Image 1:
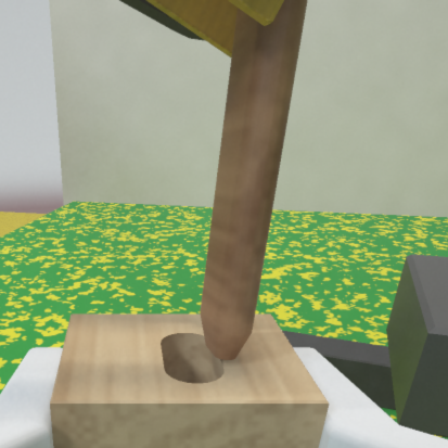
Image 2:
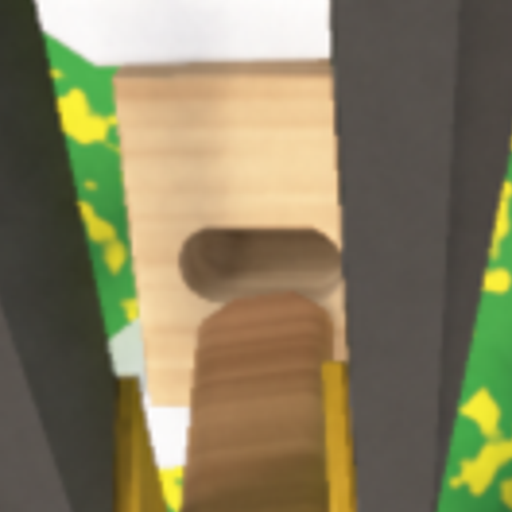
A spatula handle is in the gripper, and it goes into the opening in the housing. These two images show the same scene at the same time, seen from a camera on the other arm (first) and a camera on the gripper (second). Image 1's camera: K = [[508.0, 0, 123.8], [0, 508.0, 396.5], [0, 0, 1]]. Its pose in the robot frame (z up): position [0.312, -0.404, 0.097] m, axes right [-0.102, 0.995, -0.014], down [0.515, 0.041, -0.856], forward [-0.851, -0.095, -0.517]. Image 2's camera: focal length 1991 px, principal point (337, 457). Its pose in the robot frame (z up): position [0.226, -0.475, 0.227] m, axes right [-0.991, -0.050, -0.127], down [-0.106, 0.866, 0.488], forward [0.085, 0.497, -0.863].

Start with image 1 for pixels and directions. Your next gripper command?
Tilt the spatula handle's tail end 2.2 degrees left and 8.2 degrees closer to the camera, pivoting on its leading end. Turn it 5.2 degrees clockwise, as seen from its tail end. Move the spatula handle 3.9 mm left. Then guide it straight in.
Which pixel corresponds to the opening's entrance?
(190, 355)
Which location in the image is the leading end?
(220, 351)
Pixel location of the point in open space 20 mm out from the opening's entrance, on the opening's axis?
(202, 197)
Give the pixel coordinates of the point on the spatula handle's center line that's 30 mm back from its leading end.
(257, 92)
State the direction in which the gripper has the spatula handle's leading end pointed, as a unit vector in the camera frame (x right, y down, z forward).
[-0.06, 0.92, 0.40]
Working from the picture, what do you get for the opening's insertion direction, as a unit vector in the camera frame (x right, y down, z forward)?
[0.00, 0.86, 0.52]
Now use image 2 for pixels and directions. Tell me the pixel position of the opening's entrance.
(261, 265)
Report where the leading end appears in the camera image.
(265, 308)
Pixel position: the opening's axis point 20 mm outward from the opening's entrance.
(221, 369)
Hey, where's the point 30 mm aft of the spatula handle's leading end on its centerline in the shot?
(257, 498)
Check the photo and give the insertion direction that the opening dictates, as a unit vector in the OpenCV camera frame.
[0.13, -0.50, 0.86]
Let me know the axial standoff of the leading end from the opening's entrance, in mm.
0.6 mm
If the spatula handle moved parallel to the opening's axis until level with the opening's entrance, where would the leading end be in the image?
(266, 305)
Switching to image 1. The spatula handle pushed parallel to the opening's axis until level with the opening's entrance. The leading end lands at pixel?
(219, 355)
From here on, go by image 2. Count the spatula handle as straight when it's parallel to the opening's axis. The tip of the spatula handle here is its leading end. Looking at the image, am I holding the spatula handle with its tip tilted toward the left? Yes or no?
Yes
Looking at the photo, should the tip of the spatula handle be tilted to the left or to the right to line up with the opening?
To the right.
